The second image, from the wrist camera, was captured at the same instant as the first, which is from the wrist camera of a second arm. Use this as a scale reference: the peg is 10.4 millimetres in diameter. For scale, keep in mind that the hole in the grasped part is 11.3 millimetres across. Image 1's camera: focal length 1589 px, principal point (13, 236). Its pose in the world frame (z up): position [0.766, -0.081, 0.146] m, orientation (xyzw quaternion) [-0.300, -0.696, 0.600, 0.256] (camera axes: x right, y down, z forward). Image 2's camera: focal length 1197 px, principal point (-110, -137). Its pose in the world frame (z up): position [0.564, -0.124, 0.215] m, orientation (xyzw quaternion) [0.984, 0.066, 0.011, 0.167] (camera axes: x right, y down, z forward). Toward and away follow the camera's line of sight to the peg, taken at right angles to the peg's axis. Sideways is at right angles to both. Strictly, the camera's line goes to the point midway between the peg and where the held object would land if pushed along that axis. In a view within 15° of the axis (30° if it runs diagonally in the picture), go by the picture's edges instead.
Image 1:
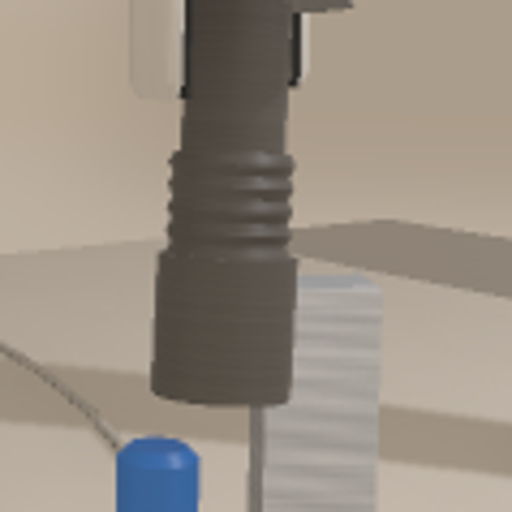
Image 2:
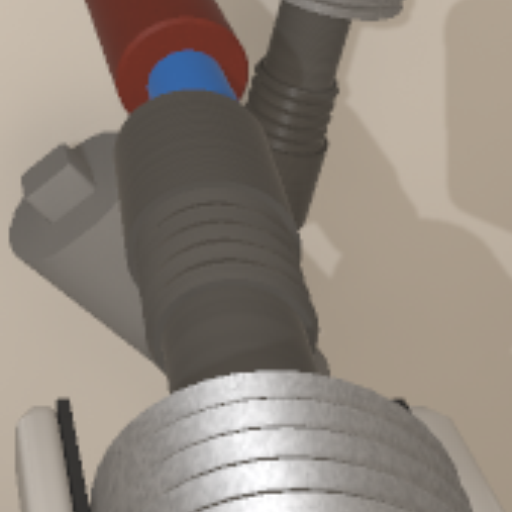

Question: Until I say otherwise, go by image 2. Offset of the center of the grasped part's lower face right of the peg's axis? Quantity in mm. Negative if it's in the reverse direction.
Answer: -3.0

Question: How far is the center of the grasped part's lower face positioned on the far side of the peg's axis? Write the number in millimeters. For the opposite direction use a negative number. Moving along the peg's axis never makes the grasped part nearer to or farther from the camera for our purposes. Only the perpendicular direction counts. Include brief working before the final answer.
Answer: Image 2: leading end at (190, 153), peg at (223, 165)
Image 1: leading end at (220, 396), peg at (157, 445)
Let g be the gap along the axis, d the offset away from image 2's camera, and s the offset to the right in image 2
s ≈ -3.0 mm
In image 2 it looks -2.6 mm out along the axis: 0.59 g + 0.81 d + 0.01 s = -2.6
In image 1 it looks 6.3 mm out along the axis: 0.96 g + 0.03 d - 0.27 s = 6.3
Solving: g = 6.0 mm, d = -7.5 mm
So: -7.5

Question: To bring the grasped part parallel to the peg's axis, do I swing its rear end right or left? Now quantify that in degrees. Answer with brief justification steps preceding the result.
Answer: Leading end at (190, 153)
30 mm back along its center line: (233, 340)
If it were straight, that would be at (267, 337)
The difference has a component of 32.8 px left
At about 11.01 px/mm, that's 32.8 / 11.01 = 3.0 mm
Its rear end leans asin(3.0 / 30) = 6° that way, so its leading end points right
So: 6° right
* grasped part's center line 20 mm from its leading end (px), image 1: (228, 236)
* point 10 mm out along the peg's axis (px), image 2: (246, 216)
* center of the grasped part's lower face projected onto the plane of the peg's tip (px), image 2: (178, 126)
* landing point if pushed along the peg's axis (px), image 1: (219, 441)

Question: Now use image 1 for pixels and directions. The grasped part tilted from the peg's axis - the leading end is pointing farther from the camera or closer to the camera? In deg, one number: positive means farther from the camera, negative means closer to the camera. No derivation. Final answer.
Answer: -6
